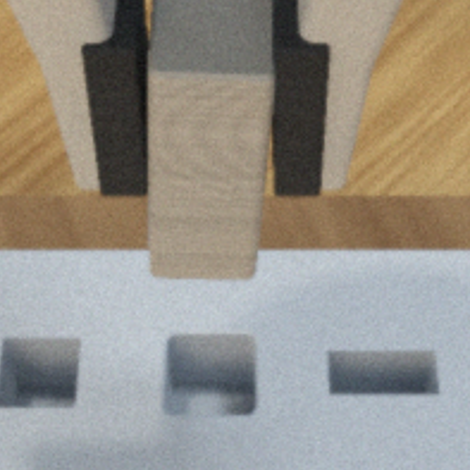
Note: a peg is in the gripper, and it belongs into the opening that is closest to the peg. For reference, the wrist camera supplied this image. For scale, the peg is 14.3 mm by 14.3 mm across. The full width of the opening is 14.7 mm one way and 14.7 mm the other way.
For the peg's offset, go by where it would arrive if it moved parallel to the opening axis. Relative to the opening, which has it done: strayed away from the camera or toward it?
toward
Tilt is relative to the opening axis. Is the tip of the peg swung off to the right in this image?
No.
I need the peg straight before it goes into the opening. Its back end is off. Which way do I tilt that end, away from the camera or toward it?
Toward the camera.
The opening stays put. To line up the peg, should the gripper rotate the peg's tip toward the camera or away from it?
Rotate the tip 2° away from the camera.
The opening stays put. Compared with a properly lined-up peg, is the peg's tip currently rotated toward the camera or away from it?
The tip is rotated 2° toward the camera.
